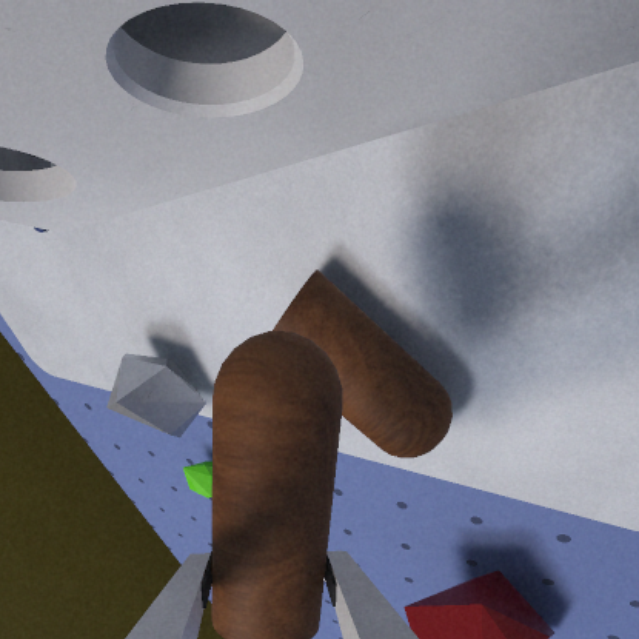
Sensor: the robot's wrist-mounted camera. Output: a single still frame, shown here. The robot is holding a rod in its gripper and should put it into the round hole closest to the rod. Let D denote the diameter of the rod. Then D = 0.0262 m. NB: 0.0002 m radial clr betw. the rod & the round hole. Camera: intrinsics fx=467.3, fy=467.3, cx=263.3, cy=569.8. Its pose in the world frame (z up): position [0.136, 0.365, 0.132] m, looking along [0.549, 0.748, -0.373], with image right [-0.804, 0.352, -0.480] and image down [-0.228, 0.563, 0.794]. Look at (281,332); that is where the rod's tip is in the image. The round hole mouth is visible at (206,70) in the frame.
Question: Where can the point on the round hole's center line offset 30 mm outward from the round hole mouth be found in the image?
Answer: (217,299)
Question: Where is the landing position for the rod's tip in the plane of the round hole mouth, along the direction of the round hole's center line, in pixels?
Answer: (280,88)
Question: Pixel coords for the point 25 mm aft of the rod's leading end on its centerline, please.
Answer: (274,464)
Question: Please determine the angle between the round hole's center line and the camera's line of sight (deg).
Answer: 67
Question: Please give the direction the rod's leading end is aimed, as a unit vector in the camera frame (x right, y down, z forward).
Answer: [0.05, -0.92, -0.40]
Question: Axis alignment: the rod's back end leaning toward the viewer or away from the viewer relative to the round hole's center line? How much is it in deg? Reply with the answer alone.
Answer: 0°
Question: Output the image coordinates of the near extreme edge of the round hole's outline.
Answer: (197,9)
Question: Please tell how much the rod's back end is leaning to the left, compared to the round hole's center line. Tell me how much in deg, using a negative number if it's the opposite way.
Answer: 4
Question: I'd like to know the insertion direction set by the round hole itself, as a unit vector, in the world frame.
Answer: [0.00, -0.82, -0.57]
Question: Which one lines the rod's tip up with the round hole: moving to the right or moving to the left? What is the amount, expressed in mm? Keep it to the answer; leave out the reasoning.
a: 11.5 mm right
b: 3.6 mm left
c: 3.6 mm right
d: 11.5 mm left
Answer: d
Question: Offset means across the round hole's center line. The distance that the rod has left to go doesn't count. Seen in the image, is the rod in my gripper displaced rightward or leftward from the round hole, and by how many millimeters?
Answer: Rightward, 11.5 mm
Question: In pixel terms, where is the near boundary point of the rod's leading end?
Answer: (282,331)
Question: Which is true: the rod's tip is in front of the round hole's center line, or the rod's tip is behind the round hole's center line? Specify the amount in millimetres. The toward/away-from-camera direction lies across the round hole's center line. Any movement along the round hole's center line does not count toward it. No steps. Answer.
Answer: 5.0 mm behind
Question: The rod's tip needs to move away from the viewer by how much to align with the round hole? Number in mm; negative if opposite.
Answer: -5.0
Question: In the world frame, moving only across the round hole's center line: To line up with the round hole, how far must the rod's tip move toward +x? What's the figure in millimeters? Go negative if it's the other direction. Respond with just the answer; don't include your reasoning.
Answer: 6.0
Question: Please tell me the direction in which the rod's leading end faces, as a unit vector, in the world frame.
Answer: [-0.05, -0.80, -0.60]
